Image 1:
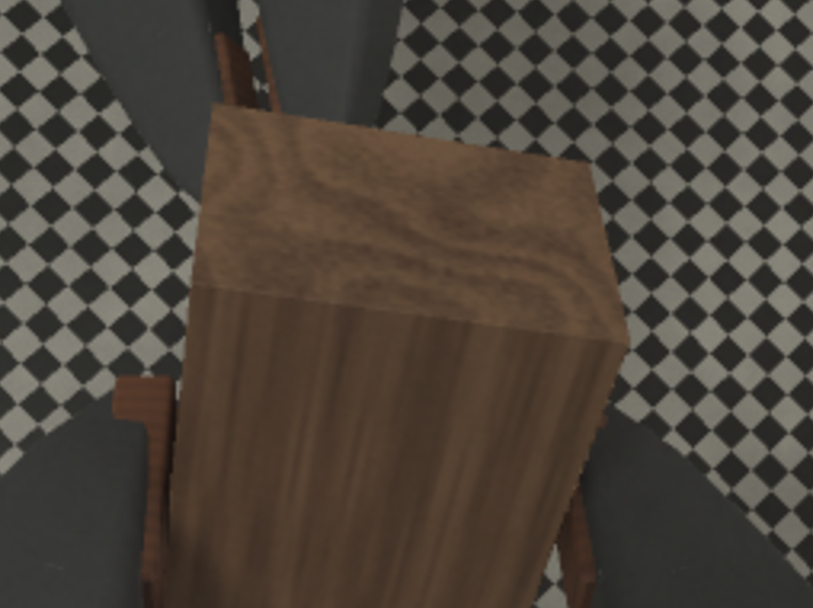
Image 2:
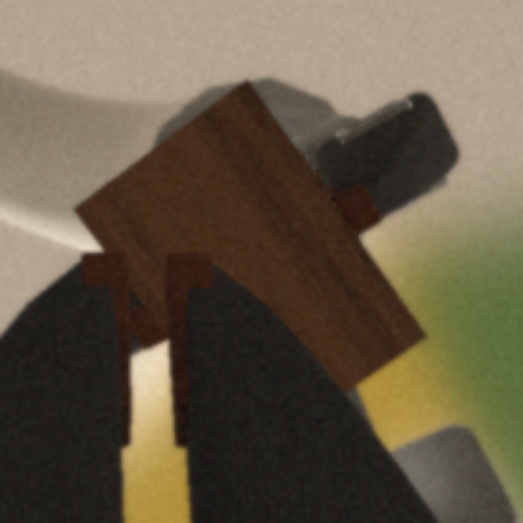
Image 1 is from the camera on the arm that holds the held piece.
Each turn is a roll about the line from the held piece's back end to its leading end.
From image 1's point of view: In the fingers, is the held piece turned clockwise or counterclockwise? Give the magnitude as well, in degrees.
clockwise, 7°
